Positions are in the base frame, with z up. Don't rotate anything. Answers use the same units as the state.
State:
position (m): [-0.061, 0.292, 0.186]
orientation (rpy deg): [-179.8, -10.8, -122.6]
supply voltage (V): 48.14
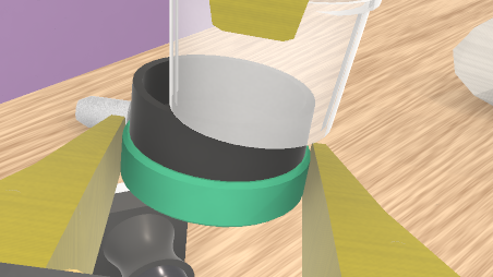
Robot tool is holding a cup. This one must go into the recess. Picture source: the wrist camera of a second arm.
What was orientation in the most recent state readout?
[-179.8, -10.8, -122.6]

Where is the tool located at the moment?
[-0.061, 0.292, 0.186]
